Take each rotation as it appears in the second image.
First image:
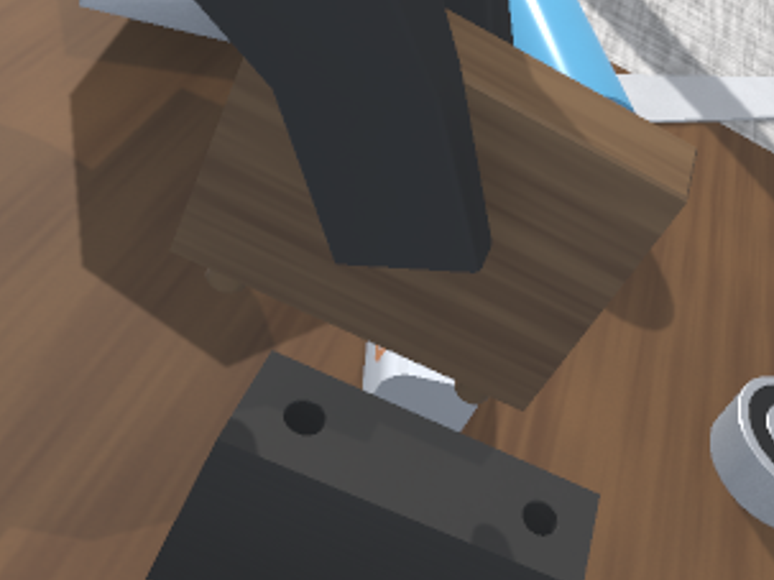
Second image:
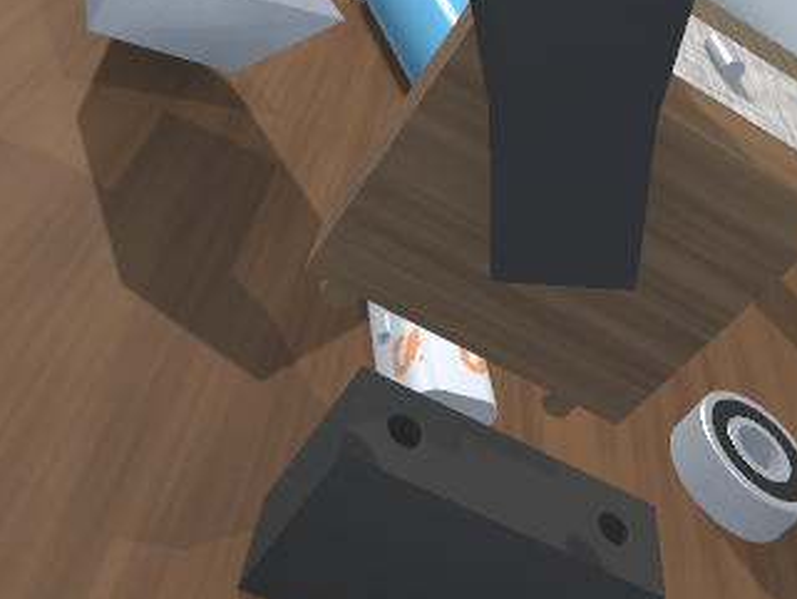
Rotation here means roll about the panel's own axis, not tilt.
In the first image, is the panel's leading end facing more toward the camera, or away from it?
away
